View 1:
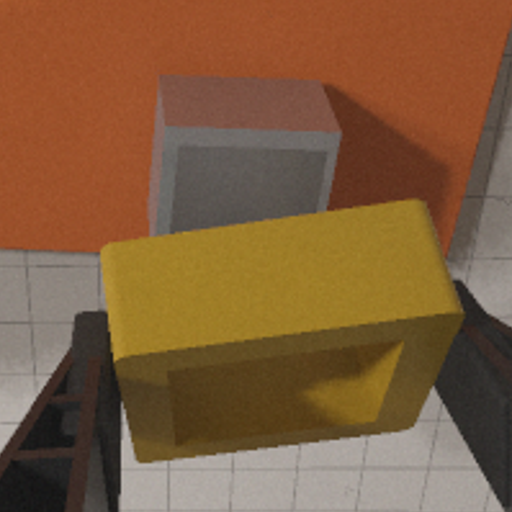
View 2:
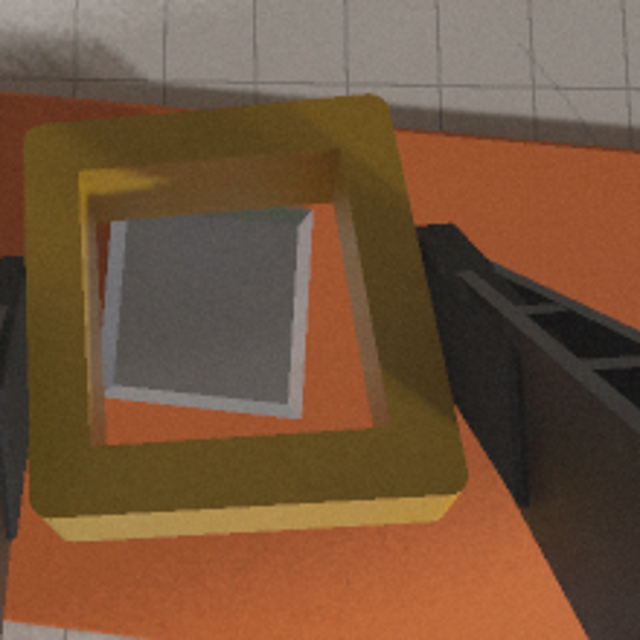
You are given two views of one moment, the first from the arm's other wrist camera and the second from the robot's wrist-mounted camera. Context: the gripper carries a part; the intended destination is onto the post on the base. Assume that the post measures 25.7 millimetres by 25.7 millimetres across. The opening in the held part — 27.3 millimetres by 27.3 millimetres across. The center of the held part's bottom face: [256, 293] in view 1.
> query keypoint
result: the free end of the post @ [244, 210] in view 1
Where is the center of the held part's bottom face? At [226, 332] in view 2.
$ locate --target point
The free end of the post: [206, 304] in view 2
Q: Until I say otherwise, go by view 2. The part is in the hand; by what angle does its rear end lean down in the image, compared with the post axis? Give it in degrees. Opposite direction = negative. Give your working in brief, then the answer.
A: Leading end at [226, 332]
10 mm back along its center line: [223, 304]
If it were straight, that would be at [234, 349]
The difference has a component of 43.7 px up in the image
At about 10.34 px/mm, that's 43.7 / 10.34 = 4.2 mm
Its rear end leans asin(4.2 / 10) = 25° that way, so its leading end points down in the image
Answer: -25
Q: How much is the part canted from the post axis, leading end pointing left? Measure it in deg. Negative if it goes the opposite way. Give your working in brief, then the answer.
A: Leading end at [226, 332]
10 mm back along its center line: [223, 304]
If it were straight, that would be at [234, 349]
The difference has a component of 9.1 px left
At about 9.99 px/mm, that's 9.1 / 9.99 = 0.9 mm
Its rear end leans asin(0.9 / 10) = 5° that way, so its leading end points right
Answer: -5
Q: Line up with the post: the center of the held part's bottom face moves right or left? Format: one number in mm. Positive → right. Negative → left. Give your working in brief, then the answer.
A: Leading end at [226, 332], post at [206, 304]
Gap along the axis ≈ 20.4 mm
Pushed straight on, it lands at [213, 305]
Its miss has a component of 7.0 px right
Scale that way ≈ 7.98 px/mm
Offset = 7.0 / 7.98 = 0.9 mm
Answer: -0.9
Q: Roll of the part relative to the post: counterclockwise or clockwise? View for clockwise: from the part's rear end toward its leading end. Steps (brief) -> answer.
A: Across its leading end, its midline runs from [49, 345] to [409, 318]
Matched to the post, that would run from [50, 315] to [413, 350]
So it's rolled about 10° counterclockwise
Answer: Counterclockwise
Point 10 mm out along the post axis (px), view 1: [252, 248]
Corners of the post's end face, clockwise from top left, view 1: [178, 145], [328, 150], [305, 270], [166, 264]
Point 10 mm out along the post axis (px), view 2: [211, 317]
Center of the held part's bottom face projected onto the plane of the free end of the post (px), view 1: [238, 209]
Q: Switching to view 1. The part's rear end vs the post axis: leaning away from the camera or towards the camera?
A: Away
